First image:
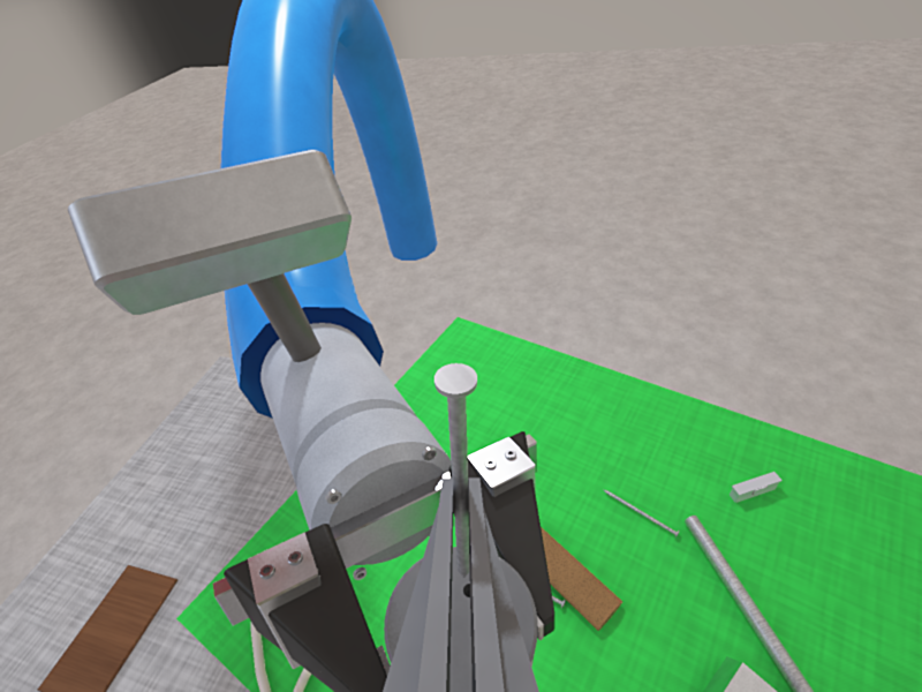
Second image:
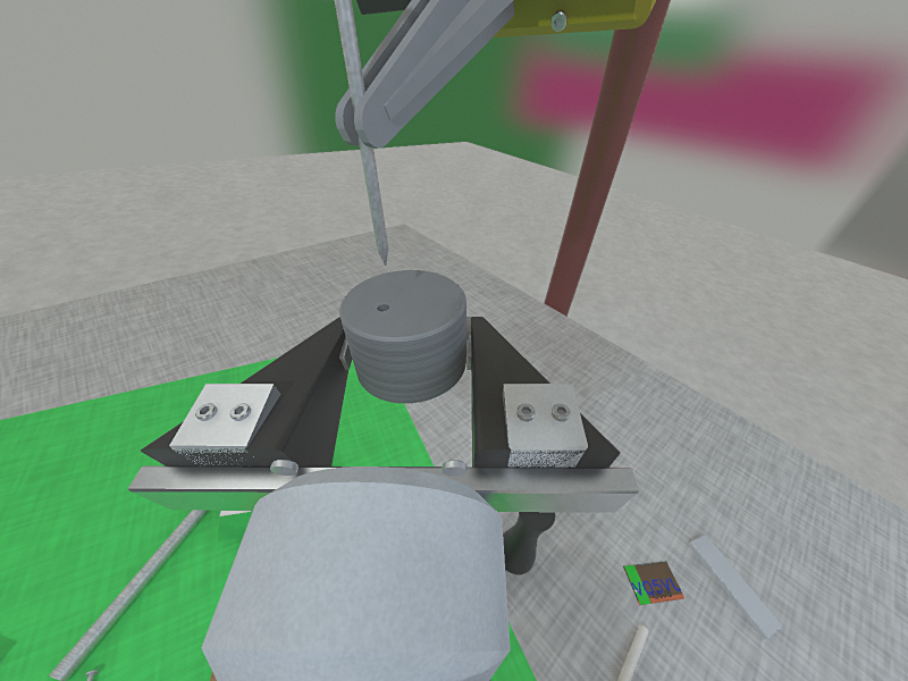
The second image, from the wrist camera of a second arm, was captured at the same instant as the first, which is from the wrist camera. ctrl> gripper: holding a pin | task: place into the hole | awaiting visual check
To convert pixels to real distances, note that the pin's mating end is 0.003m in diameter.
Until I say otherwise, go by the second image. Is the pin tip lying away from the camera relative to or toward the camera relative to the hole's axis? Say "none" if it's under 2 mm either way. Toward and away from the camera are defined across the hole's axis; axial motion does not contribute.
none

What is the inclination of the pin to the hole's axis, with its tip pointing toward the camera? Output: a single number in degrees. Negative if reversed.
0
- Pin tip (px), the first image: [464, 577]
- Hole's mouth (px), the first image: [470, 590]
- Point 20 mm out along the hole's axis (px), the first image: [469, 552]
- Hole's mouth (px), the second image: [383, 307]
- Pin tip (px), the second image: [385, 265]
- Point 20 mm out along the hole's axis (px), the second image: [371, 244]
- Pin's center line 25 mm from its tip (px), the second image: [369, 167]
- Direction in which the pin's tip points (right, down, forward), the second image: [0.01, 0.77, 0.64]
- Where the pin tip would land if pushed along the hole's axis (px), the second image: [392, 304]
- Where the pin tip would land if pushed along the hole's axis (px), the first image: [465, 600]

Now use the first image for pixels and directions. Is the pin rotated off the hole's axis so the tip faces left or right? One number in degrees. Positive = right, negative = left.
0

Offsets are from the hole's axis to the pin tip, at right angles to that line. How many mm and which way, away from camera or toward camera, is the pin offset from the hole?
3 mm toward the camera.

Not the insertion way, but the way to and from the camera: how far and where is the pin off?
3 mm too close to the camera
